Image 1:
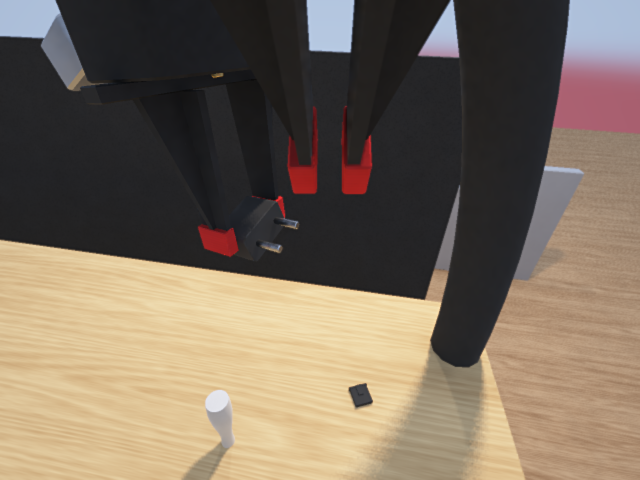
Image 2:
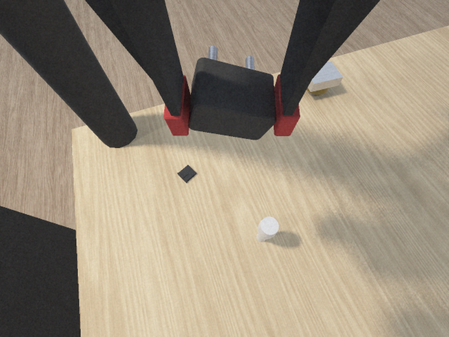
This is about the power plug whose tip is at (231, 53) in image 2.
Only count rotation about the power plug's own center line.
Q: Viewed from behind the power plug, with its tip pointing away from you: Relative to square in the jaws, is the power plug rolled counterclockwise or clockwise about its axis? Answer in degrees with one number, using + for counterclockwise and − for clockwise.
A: -18
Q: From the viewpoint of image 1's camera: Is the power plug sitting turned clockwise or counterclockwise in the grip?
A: Counterclockwise
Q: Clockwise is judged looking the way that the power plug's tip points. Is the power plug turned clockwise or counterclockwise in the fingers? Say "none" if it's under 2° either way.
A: Clockwise
